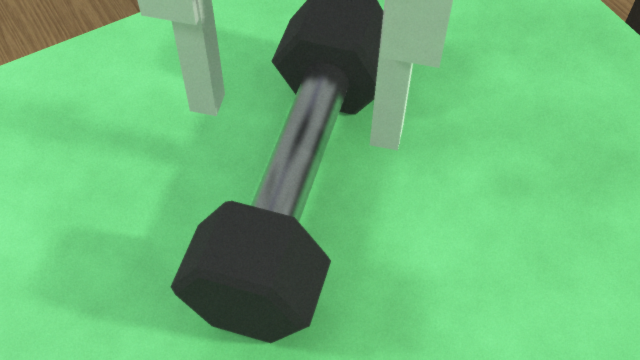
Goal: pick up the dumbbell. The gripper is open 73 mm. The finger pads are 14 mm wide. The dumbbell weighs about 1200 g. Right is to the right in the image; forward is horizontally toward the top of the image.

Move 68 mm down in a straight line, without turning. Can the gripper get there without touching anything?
No.
